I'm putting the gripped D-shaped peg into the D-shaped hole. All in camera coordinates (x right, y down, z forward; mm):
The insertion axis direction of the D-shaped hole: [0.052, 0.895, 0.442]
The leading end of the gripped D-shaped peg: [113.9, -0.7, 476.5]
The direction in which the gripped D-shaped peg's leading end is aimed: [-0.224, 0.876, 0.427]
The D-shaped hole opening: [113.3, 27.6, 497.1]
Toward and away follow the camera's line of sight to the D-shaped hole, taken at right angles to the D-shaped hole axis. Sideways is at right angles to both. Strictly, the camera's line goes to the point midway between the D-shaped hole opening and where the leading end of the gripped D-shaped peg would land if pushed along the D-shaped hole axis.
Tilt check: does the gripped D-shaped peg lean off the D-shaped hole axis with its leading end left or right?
left

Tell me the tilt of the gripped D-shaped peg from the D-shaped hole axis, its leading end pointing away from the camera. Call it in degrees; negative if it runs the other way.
-4.0

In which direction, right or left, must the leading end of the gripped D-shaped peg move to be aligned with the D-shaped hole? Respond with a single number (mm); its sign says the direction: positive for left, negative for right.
4

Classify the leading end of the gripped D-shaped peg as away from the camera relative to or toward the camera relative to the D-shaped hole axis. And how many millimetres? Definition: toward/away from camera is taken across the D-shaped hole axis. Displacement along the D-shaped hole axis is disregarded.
toward, 5 mm
